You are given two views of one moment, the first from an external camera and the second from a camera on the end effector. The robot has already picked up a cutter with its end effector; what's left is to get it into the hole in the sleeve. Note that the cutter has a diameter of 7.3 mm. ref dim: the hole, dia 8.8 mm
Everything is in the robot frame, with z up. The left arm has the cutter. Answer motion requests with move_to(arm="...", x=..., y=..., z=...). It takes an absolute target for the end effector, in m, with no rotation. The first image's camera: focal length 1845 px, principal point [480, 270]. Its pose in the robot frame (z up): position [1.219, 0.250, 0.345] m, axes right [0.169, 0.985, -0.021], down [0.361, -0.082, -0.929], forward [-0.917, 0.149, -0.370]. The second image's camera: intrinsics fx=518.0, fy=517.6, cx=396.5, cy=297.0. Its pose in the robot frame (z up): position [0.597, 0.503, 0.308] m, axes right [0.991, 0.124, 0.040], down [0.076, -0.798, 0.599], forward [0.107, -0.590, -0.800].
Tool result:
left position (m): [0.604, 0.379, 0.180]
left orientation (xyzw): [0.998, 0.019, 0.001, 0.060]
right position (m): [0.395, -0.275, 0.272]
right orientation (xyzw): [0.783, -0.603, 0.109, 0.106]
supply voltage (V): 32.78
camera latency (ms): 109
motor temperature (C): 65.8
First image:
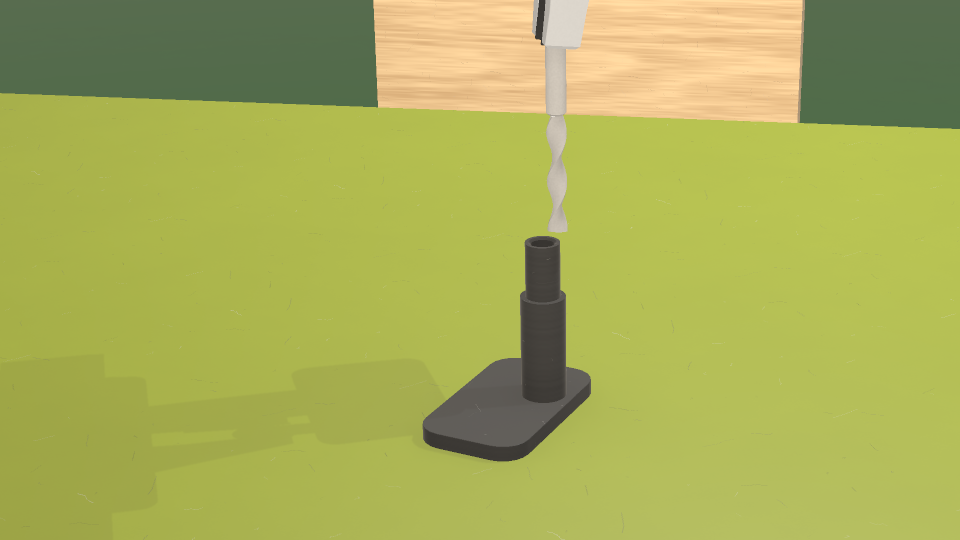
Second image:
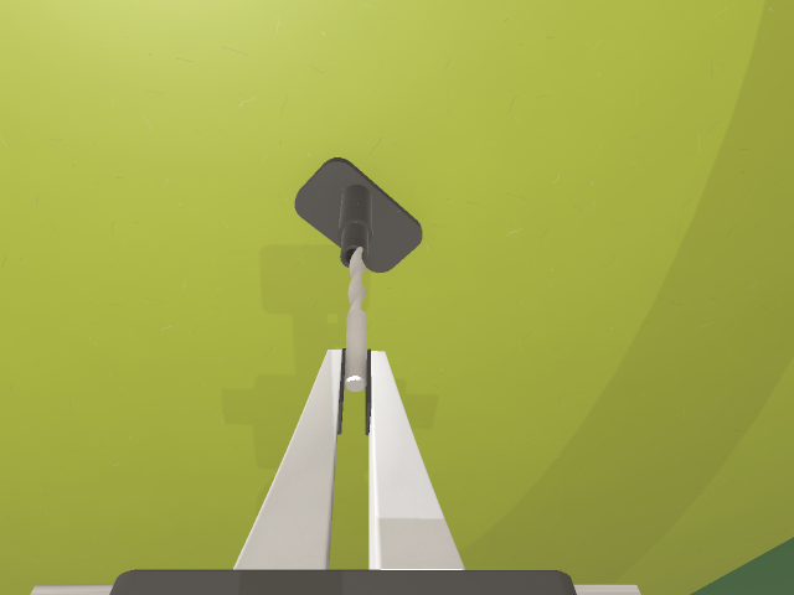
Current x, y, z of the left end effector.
[0.604, 0.379, 0.180]
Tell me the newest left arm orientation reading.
[0.998, 0.019, 0.001, 0.060]
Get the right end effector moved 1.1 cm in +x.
move_to(arm="right", x=0.406, y=-0.275, z=0.272)
